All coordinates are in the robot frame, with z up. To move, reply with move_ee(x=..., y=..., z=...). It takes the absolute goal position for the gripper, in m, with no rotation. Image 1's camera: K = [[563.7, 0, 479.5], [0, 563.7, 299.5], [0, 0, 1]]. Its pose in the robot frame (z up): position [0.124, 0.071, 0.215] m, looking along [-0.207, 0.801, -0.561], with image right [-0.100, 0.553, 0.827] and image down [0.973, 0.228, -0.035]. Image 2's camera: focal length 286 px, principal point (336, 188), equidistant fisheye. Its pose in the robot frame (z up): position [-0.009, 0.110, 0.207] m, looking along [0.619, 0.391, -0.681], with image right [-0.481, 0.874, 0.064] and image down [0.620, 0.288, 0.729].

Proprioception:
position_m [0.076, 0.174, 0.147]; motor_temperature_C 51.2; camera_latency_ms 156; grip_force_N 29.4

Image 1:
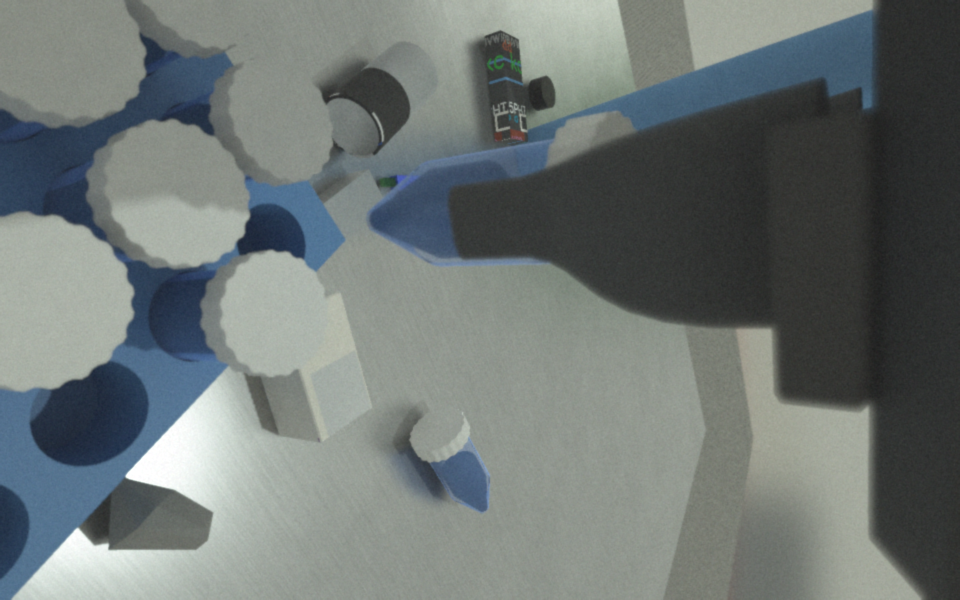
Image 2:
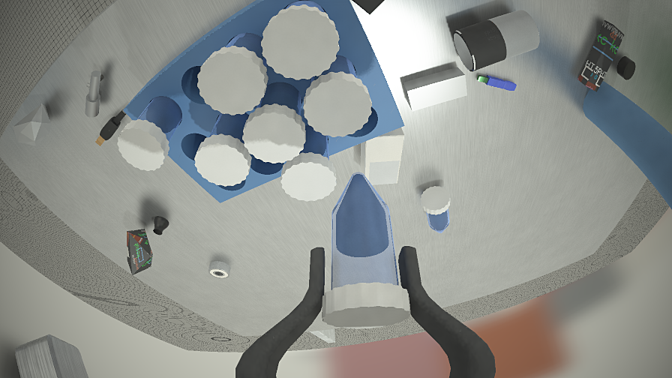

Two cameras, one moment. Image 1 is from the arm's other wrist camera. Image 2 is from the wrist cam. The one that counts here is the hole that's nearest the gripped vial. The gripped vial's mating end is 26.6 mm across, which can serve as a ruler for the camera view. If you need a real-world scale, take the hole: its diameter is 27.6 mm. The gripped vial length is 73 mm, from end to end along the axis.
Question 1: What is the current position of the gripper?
[0.076, 0.174, 0.147]

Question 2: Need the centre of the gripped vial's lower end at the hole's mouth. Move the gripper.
move_ee(x=0.075, y=0.181, z=0.091)
